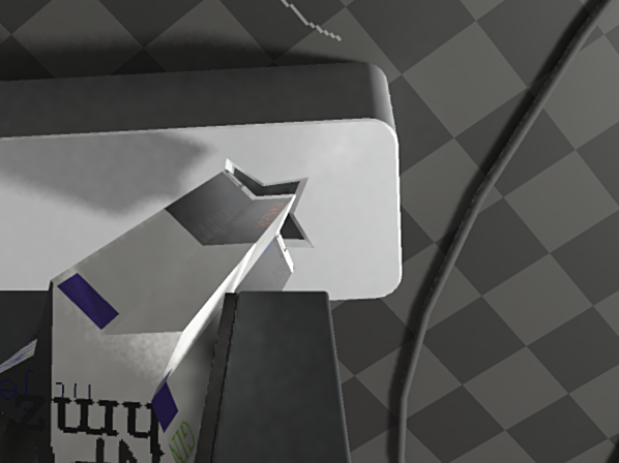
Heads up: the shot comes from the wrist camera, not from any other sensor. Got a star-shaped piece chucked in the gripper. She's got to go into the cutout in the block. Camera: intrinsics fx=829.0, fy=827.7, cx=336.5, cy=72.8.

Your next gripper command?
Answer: Swing the star-shaped piece's tail end 9° to the right and 19° away from the viewer, pivoting on its leading end. Turn it 4° anticlockwise, as seen from its tail end. Shift the star-shaped piece 1.4 mm to the right and 5.3 mm away from the viewer. Then slide it straight in.
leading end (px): [244, 228]
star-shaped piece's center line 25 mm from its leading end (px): [204, 271]
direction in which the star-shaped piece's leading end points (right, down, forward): [0.09, -0.03, 1.00]
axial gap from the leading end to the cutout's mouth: 12.4 mm
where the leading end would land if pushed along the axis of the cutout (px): [251, 188]
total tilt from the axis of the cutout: 21°
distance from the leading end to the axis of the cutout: 5.5 mm
